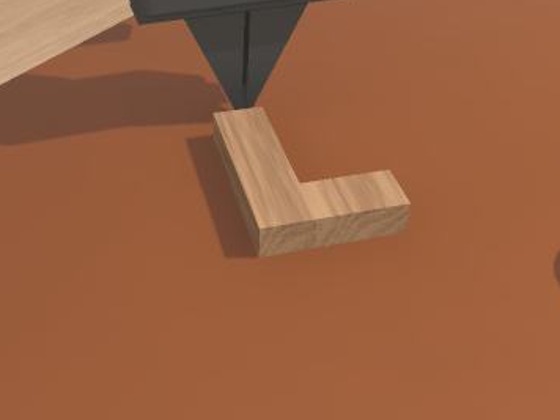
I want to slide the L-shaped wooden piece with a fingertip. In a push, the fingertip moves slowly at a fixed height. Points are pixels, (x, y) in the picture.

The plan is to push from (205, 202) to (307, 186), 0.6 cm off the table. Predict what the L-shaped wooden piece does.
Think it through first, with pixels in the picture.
In the picture, it goes mostly right.
The center of mass is at (289, 185). Projected to the push's height, it's at (289, 190).
The push's line passes through the center of mass.
Pushing right, through the center of mass, slides it with almost no turn.
Answer: It slides along with almost no turn.
